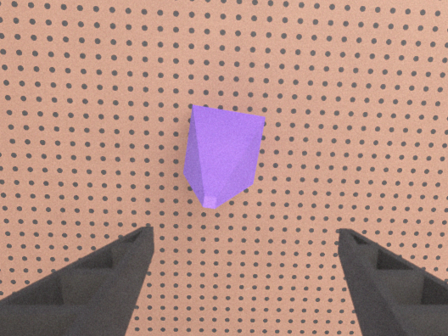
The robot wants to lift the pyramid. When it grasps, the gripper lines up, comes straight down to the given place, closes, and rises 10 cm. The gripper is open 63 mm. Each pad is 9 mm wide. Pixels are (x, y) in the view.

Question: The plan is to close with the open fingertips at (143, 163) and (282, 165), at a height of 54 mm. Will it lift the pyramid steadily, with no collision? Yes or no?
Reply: Yes
